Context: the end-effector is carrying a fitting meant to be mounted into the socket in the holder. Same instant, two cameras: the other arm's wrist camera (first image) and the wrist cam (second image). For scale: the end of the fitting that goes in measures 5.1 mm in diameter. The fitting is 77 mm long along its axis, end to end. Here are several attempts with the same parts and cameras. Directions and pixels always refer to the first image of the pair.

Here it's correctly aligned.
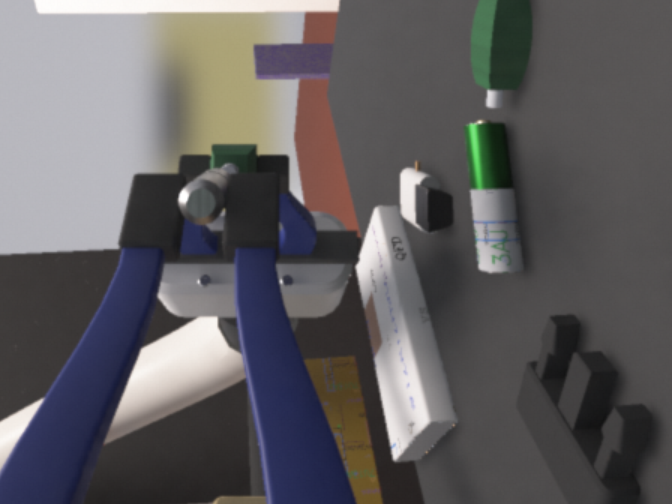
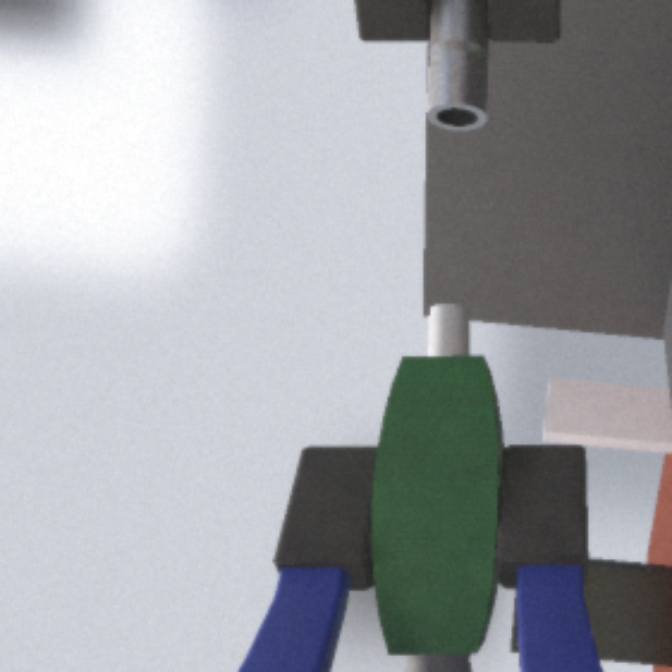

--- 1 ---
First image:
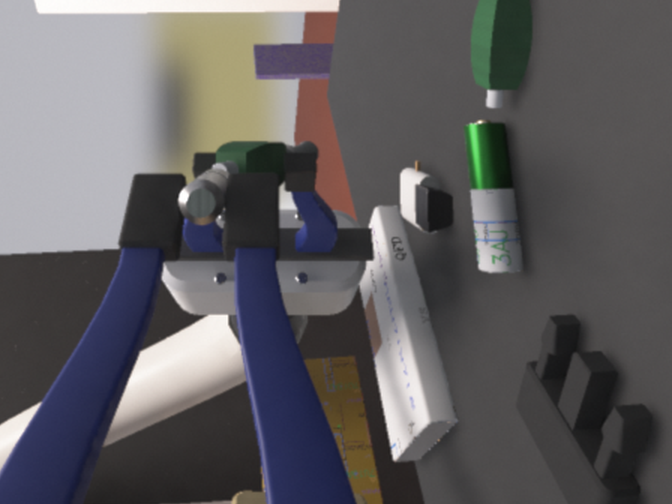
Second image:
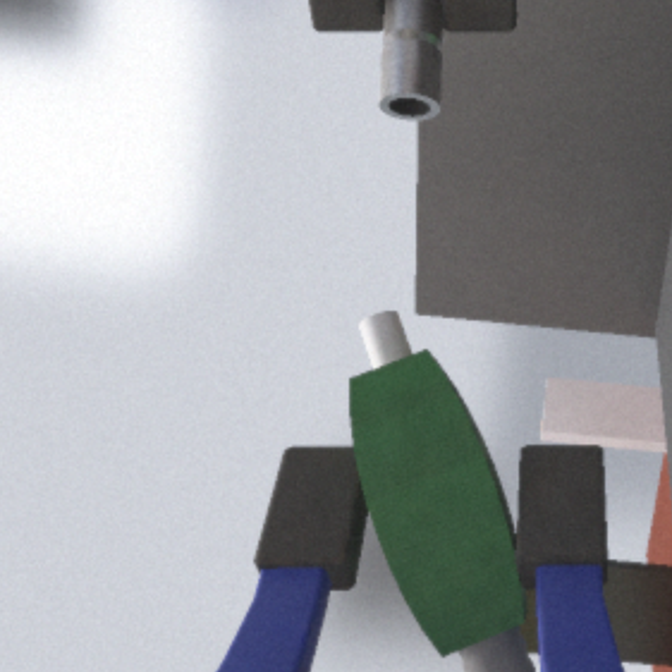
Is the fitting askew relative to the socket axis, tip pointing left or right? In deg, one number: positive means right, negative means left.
-21

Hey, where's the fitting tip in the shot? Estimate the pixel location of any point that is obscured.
(219, 172)

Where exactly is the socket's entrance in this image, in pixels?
(216, 186)

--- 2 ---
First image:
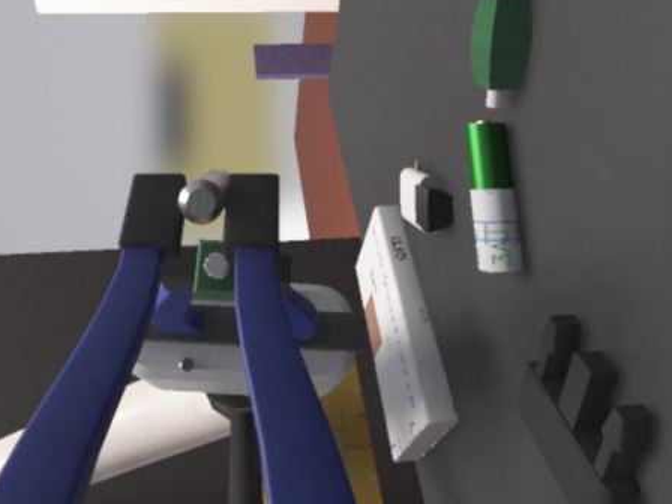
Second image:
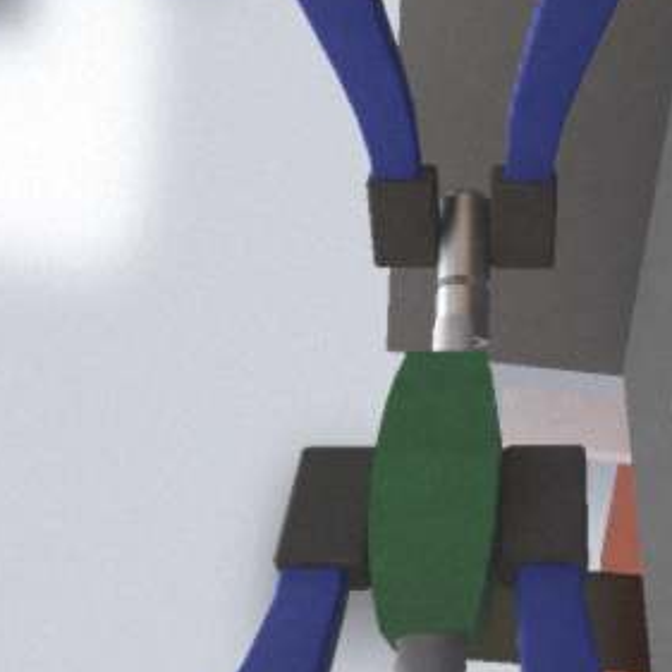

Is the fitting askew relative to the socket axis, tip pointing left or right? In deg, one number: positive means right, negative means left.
0

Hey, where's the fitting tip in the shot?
(216, 264)

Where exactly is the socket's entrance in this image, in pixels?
(216, 186)

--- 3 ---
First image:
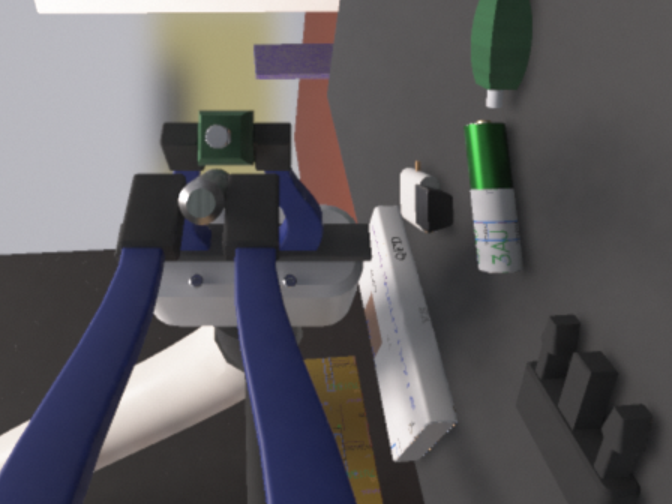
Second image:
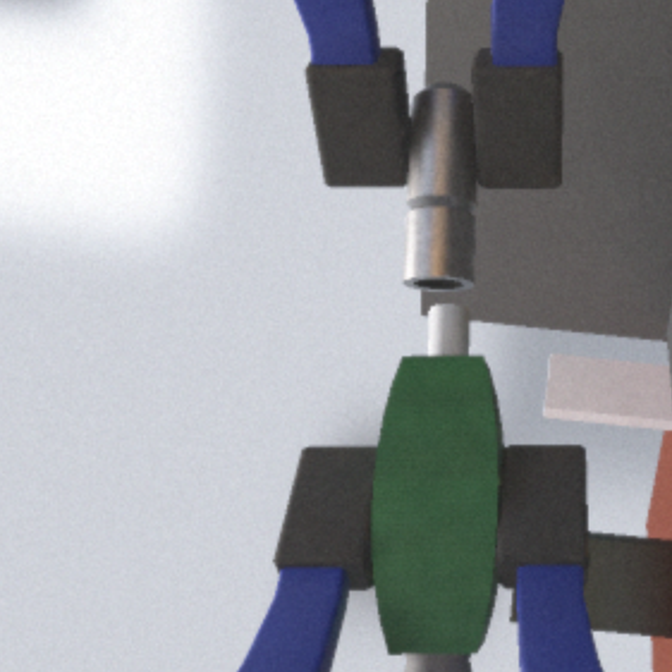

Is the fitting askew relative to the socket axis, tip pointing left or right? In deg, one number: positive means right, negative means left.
-1

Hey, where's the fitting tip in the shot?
(216, 136)

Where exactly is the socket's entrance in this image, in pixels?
(216, 186)
